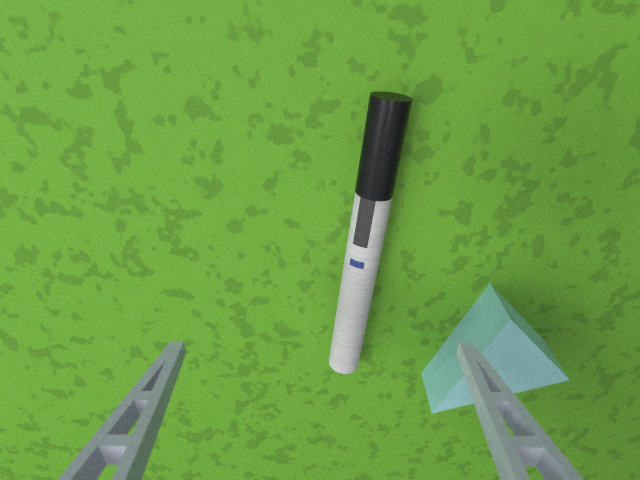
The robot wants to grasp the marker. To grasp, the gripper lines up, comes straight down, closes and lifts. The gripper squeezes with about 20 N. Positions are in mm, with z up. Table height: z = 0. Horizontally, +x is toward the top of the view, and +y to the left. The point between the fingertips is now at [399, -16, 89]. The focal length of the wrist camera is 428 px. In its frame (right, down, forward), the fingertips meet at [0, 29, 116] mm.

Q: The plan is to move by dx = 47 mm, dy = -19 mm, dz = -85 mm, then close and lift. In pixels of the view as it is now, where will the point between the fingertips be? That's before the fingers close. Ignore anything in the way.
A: [370, 100]

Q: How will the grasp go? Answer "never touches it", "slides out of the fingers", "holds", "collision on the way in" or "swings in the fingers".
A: holds
